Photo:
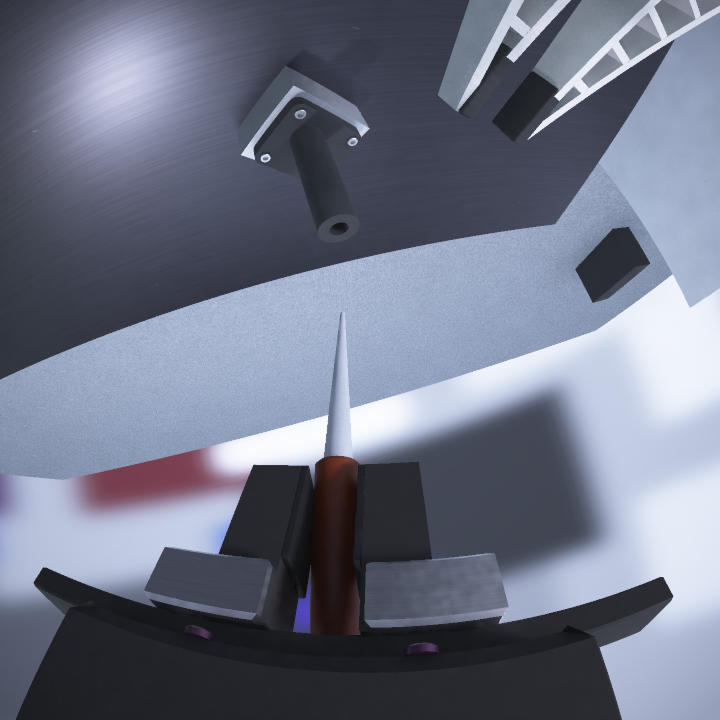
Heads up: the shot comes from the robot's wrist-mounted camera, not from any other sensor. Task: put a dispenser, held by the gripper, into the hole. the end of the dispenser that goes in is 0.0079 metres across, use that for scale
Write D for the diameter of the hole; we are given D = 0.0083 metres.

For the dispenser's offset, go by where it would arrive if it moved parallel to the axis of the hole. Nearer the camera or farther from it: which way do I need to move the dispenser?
Farther from it.
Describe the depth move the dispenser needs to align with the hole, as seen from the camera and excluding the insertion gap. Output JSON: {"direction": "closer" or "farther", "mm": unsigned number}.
{"direction": "farther", "mm": 8.0}
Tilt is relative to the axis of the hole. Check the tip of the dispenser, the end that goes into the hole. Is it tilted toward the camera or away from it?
Away from it
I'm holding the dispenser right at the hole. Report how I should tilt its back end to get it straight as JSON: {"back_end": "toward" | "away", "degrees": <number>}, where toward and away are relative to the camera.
{"back_end": "away", "degrees": 21}
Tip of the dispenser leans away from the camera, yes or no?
Yes
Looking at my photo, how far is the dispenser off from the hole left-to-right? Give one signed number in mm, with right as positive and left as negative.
-8.7 mm
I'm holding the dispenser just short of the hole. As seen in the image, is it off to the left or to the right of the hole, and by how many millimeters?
To the left, 8.7 mm
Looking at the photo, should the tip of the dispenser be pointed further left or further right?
It should be pointed further left.
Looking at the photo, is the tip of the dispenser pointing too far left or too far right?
It's pointing too far right.
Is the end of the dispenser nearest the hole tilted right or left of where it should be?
right
